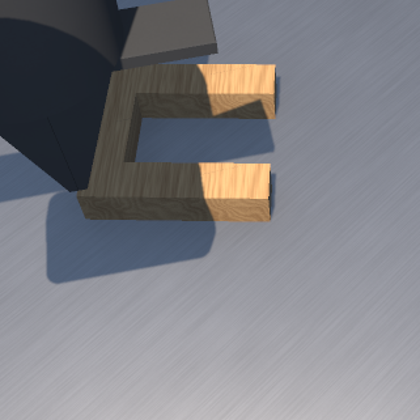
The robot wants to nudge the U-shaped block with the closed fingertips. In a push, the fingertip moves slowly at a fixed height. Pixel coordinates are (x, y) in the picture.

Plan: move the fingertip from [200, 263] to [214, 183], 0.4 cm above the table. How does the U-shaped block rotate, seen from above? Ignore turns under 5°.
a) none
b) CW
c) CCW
c
